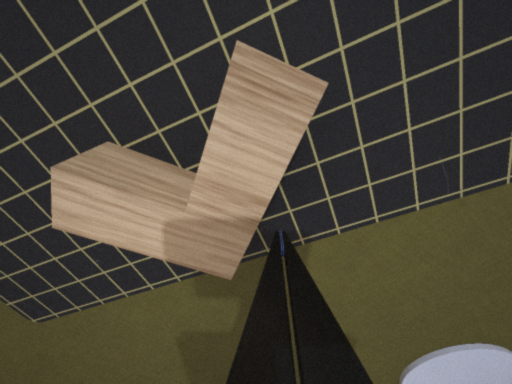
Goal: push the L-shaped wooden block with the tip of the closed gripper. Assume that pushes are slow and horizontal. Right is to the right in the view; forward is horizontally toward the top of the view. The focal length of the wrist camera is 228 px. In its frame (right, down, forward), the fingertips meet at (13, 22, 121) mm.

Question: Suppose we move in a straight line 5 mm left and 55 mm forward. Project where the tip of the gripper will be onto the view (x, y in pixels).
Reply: (274, 127)

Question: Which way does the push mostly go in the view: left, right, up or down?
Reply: up

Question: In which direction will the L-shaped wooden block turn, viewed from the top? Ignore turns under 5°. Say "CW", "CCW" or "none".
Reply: CCW

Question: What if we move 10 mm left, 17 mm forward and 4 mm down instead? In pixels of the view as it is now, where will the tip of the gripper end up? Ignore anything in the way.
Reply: (260, 201)

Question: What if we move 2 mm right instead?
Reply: (284, 233)

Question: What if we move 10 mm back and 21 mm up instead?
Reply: (282, 279)
